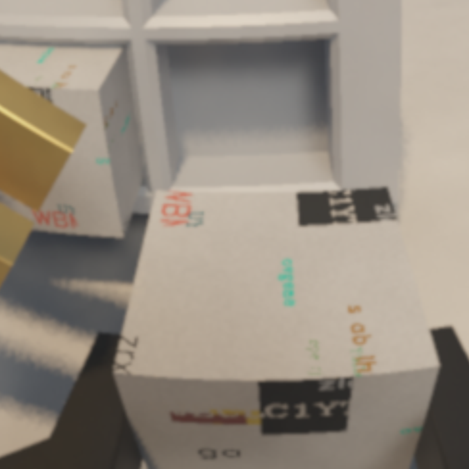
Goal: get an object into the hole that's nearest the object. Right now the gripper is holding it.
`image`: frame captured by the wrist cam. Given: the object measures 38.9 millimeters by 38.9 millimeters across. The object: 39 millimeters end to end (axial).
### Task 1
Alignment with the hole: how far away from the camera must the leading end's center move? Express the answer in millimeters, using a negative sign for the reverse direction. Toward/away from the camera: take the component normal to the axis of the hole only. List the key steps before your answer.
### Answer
Leading end at [273, 268], hole at [247, 122]
Gap along the axis ≈ 44.2 mm
Pushed straight in, it lands at [271, 151]
Its miss has a component of 28.3 px further from the camera
Scale that way ≈ 3.45 px/mm
Offset = 28.3 / 3.45 = 8.2 mm
=> -8.2
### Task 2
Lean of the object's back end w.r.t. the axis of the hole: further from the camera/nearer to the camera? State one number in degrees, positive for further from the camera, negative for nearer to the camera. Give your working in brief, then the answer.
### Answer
If it were straight, the object would be seen about 42° from end-on
It's seen about 46° from end-on
Its back end leans 46 - 42 = 4° further from the camera, so its leading end points nearer to the camera
=> 4
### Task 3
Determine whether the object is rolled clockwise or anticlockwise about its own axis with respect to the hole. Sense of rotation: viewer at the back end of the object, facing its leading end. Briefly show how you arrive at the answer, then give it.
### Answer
Across its leading end, its midline runs from [167, 266] to [380, 262]
Matched to the hole, that would run from [167, 268] to [380, 260]
So it's rolled about 2° clockwise
=> clockwise
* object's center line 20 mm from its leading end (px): [275, 350]
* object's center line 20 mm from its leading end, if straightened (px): [275, 345]
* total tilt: 4 degrees
